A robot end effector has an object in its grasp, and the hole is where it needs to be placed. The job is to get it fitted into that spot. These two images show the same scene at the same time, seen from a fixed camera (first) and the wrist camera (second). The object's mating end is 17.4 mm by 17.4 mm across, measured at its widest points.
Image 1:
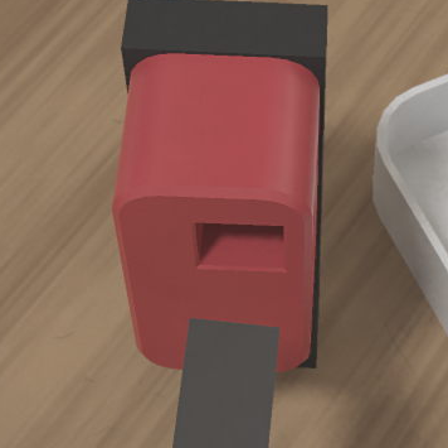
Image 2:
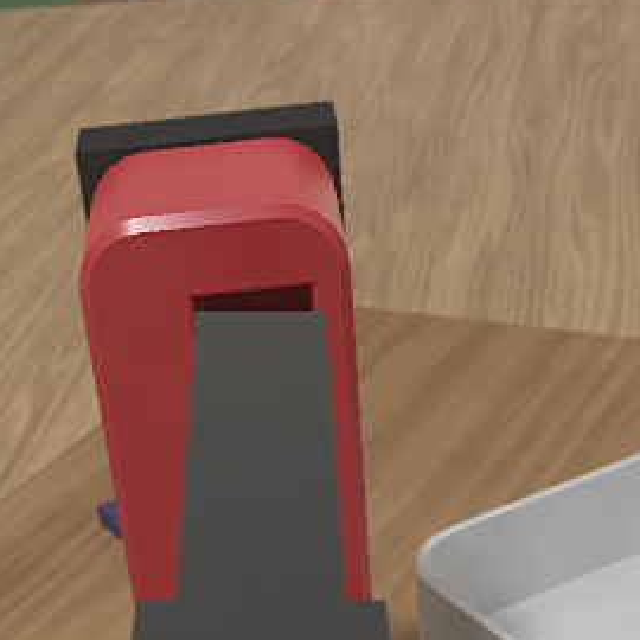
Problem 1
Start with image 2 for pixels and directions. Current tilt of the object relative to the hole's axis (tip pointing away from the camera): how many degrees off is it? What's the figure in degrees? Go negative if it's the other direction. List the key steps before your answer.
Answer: Tip at (260, 371)
50 mm back along its center line: (260, 575)
If it were straight, that would be at (272, 553)
The difference has a component of 21.0 px further from the camera
At about 7.74 px/mm, that's 21.0 / 7.74 = 2.7 mm
Its back end leans asin(2.7 / 50) = 3° that way, so its tip points nearer to the camera
Final answer: -3
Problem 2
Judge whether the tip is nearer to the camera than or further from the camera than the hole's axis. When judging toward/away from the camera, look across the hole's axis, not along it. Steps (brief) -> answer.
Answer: Image 2: tip at (260, 371), hole at (258, 349)
Image 1: tip at (232, 340), hole at (240, 248)
Let g be the gap along the axis, d the offset away from image 2's camera, and s the offset to the right in image 2
s ≈ 0.2 mm
In image 2 it looks 2.9 mm out along the axis: 0.38 g + 0.92 d = 2.9
In image 1 it looks 18.0 mm out along the axis: 0.87 g + 0.49 d - 0.01 s = 18.0
Solving: g = 24.7 mm, d = -7.0 mm
Final answer: Nearer
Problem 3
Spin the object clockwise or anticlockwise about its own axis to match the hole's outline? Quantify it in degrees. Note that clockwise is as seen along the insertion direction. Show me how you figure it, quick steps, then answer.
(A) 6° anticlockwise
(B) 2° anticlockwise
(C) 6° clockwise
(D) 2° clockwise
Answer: Across its tip, its midline runs from (197, 371) to (323, 371)
Matched to the hole, that would run from (198, 377) to (323, 365)
So it's rolled about 6° clockwise
Final answer: A
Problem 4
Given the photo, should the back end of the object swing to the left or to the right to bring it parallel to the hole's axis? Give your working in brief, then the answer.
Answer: Tip at (260, 371)
50 mm back along its center line: (260, 575)
If it were straight, that would be at (272, 553)
The difference has a component of 13.1 px to the left
At about 8.87 px/mm, that's 13.1 / 8.87 = 1.5 mm
Its back end leans asin(1.5 / 50) = 2° that way, so its tip points to the right
Final answer: Right
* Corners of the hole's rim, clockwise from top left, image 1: (194, 224), (283, 227), (283, 270), (198, 267)
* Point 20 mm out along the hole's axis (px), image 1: (232, 335)
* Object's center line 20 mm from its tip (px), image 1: (220, 439)
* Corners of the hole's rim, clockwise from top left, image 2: (192, 298), (312, 285), (321, 398), (206, 410)
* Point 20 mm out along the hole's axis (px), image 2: (261, 405)
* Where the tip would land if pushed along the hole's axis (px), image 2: (256, 304)
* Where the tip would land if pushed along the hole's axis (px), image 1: (241, 230)
